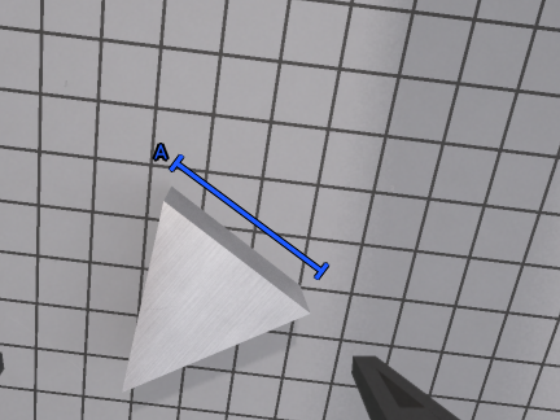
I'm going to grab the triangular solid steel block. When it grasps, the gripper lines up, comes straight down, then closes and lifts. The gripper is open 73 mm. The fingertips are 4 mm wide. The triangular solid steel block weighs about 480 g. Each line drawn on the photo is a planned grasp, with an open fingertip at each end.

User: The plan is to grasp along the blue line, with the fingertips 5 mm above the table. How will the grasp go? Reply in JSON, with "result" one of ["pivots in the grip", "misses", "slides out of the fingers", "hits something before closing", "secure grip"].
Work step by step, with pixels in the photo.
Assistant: Open fingertips: [176, 162] and [321, 271]
Way in: clear.
Between the pads: nothing. They close 8 mm to the side of it.
Answer: {"result": "misses"}
